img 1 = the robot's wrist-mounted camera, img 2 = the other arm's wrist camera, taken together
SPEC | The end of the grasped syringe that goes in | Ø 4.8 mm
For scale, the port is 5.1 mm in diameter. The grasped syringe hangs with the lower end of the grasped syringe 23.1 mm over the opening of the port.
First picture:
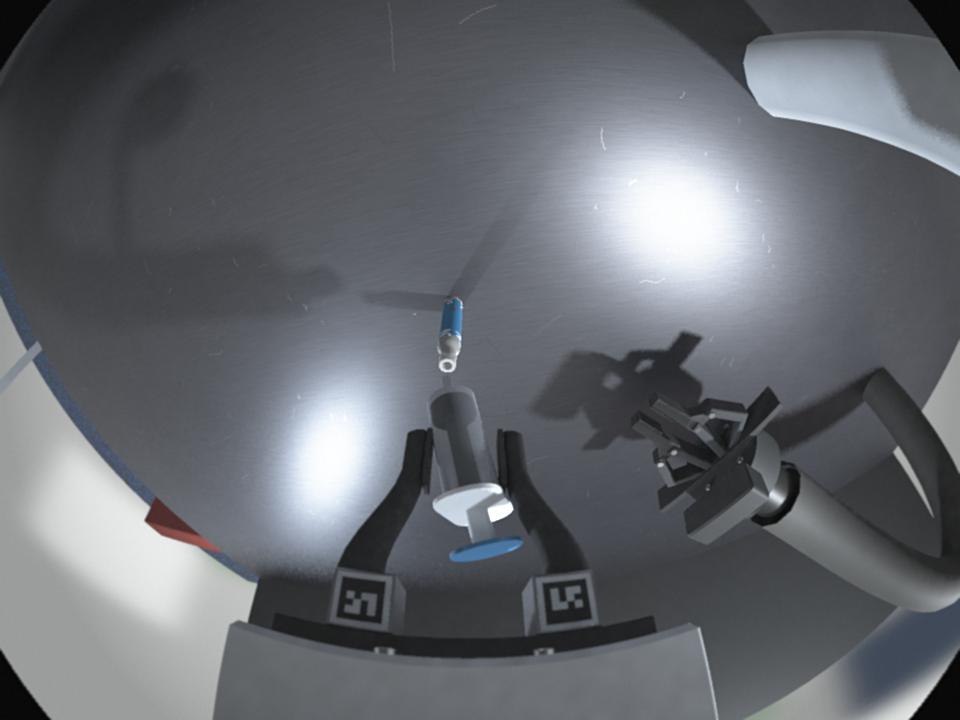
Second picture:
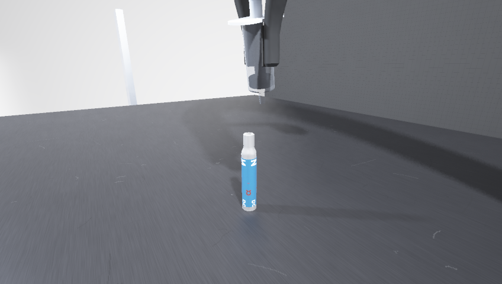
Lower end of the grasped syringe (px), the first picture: (445, 378)
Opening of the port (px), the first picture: (447, 365)
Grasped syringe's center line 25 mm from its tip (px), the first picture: (456, 427)
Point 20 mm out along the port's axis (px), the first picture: (444, 392)
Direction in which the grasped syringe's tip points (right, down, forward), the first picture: [-0.23, -0.71, 0.66]
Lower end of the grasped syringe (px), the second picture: (262, 103)
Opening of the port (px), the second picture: (248, 133)
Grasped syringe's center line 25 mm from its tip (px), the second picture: (260, 70)
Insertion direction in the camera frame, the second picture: [0.00, 0.95, 0.31]
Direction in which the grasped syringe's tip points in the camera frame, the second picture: [0.09, 0.83, 0.55]
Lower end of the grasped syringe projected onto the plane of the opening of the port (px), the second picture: (262, 132)
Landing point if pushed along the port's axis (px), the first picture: (448, 347)
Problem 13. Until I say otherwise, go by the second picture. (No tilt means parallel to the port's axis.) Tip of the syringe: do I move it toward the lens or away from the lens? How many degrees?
Toward the lens, 15.5°
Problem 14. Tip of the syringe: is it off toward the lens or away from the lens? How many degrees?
Away from the lens, 15.5°
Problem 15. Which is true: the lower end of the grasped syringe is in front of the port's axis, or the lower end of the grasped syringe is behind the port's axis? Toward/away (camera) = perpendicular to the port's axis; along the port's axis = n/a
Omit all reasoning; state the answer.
Behind
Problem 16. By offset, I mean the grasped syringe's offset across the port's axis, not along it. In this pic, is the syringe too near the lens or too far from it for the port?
Too far
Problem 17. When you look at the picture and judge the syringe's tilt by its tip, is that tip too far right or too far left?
The tip is too far right.
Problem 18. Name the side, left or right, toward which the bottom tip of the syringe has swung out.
right
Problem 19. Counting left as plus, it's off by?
-10.5 mm
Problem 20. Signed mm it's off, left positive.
-10.5 mm
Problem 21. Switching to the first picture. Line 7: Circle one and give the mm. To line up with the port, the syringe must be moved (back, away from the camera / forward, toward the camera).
Back, away from the camera, 11.1 mm
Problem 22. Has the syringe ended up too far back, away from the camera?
No
